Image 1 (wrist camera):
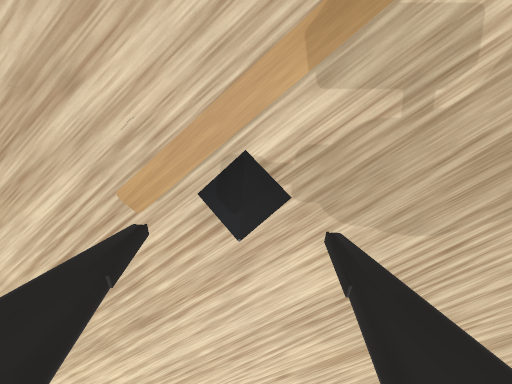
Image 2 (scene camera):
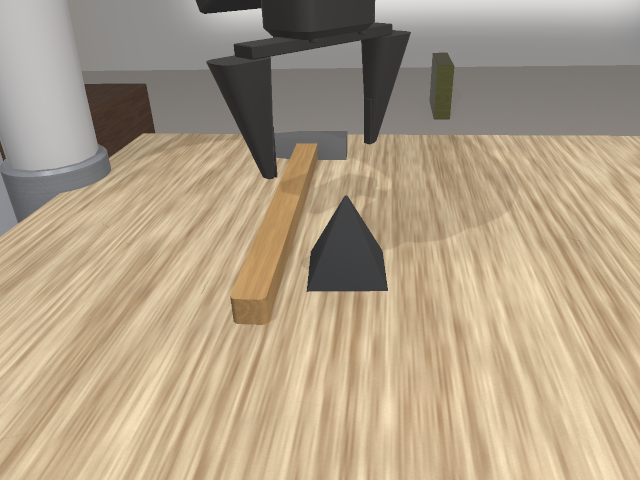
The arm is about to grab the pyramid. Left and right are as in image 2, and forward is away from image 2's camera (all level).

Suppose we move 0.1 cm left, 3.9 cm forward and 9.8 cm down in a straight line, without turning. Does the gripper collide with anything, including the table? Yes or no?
Yes
